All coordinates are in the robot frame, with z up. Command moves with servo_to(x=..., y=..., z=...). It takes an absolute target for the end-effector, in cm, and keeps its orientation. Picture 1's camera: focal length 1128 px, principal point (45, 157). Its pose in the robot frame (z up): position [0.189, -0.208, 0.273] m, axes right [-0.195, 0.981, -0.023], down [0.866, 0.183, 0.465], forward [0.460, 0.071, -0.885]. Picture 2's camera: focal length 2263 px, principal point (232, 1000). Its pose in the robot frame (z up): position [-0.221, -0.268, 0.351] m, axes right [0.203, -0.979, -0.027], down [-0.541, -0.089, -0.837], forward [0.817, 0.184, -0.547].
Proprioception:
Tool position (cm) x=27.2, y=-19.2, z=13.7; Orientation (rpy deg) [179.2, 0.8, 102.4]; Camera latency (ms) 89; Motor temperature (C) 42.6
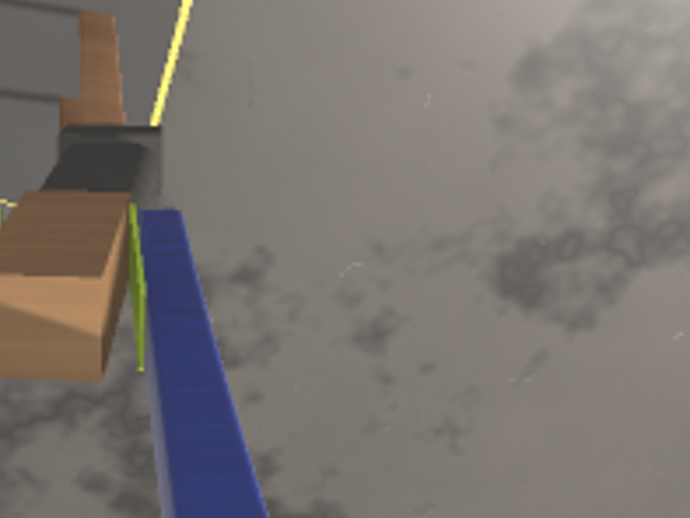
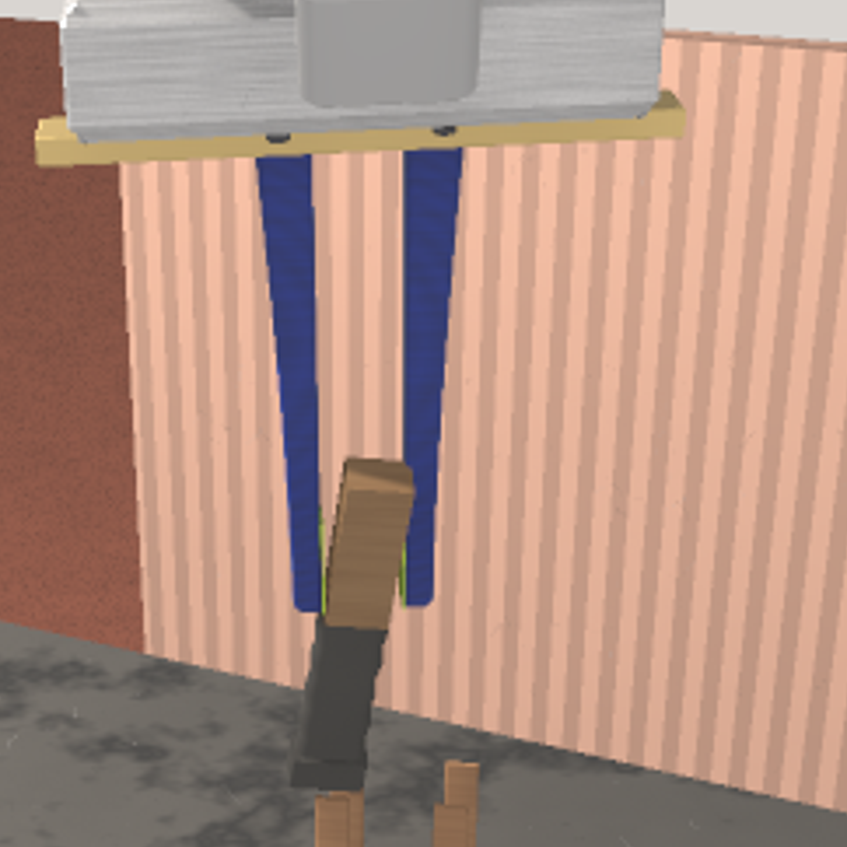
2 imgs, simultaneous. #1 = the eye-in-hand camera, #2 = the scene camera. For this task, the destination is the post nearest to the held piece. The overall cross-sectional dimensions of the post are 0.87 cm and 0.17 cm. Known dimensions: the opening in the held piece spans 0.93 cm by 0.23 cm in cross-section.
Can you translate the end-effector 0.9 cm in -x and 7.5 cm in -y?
servo_to(x=26.3, y=-26.7, z=13.7)
